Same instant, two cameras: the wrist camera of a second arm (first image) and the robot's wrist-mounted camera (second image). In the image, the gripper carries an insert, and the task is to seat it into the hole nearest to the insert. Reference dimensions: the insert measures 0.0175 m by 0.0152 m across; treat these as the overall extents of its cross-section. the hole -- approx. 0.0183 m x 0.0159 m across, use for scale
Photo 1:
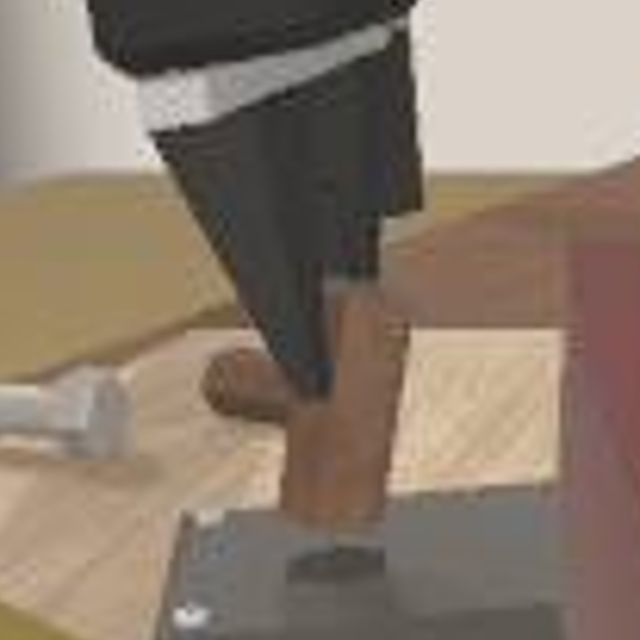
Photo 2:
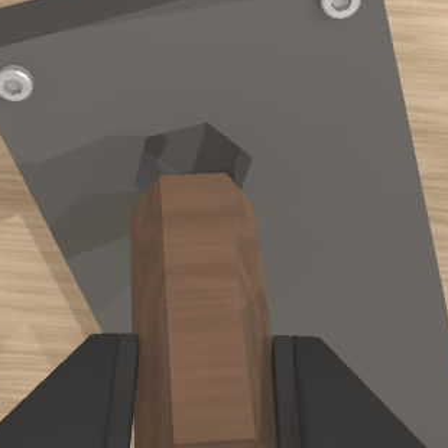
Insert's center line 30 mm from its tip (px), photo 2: (208, 412)
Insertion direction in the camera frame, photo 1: [0.07, 0.97, 0.22]
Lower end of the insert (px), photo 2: (192, 208)
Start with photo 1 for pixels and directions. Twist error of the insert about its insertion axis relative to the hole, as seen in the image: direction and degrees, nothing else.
clockwise 17°
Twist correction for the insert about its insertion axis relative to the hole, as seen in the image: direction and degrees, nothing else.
counterclockwise 17°
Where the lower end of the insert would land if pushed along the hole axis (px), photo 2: (192, 170)
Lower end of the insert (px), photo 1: (330, 514)
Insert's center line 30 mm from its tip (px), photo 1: (356, 331)
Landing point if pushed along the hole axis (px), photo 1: (335, 564)
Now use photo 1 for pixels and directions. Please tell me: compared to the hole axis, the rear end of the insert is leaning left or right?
Right
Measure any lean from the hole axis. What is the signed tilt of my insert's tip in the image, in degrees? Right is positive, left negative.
-13°
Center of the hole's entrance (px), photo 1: (336, 564)
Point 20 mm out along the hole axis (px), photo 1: (324, 445)
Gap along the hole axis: 8.5 mm
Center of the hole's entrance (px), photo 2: (192, 171)
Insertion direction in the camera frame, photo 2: [-0.03, -0.56, 0.83]
